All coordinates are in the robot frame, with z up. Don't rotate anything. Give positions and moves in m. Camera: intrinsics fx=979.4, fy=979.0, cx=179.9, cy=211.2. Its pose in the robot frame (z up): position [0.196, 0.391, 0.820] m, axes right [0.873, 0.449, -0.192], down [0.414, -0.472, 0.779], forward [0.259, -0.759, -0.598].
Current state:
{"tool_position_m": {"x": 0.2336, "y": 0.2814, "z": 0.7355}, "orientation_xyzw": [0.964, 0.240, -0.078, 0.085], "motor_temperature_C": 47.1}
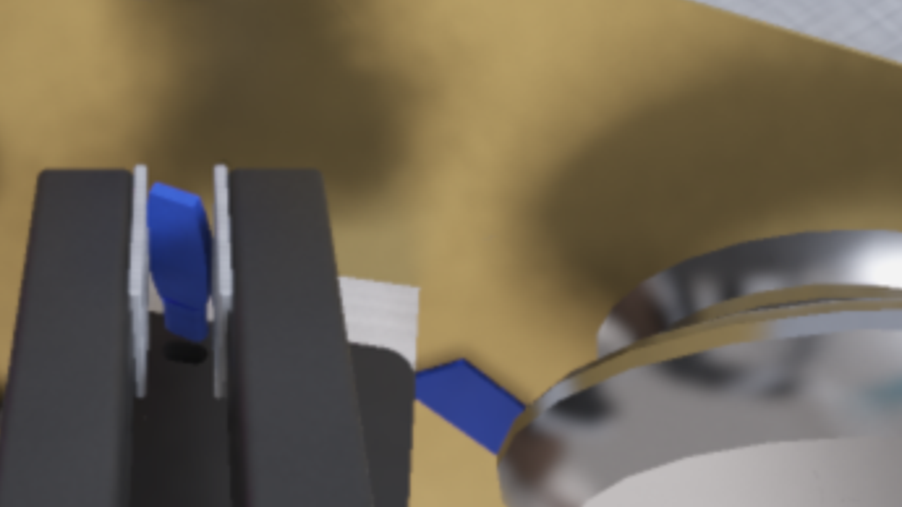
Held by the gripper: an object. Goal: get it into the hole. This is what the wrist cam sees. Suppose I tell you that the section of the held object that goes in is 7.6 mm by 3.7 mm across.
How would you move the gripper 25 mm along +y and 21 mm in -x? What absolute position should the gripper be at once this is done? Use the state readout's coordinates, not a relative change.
{"x": 0.2126, "y": 0.3064, "z": 0.7355}

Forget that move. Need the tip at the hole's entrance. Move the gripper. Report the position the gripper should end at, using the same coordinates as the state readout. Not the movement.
{"x": 0.2356, "y": 0.2774, "z": 0.7376}
